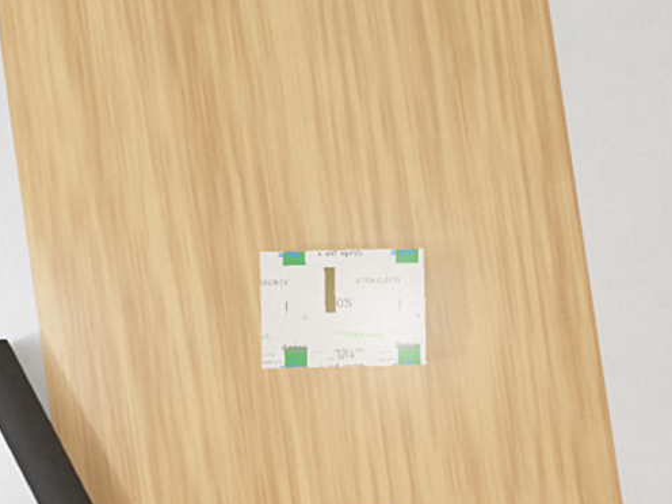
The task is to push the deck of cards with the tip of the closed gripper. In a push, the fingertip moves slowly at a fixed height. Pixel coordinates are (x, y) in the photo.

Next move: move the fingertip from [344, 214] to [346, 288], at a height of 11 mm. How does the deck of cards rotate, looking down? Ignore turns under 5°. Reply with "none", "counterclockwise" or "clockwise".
none
